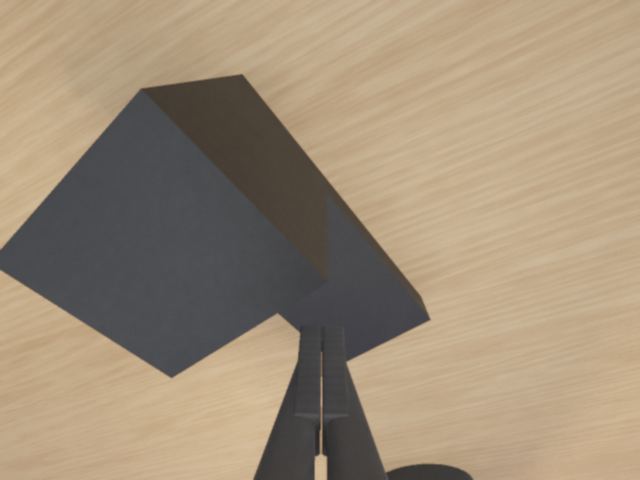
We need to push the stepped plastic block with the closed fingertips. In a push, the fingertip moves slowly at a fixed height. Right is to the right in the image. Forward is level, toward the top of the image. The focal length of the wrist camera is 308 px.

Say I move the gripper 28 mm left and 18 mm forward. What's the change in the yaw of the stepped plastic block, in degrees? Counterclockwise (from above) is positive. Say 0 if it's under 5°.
0

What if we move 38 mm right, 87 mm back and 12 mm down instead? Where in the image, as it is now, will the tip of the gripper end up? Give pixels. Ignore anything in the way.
(403, 456)

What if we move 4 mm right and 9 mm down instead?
(333, 323)

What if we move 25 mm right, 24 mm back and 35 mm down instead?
(381, 320)
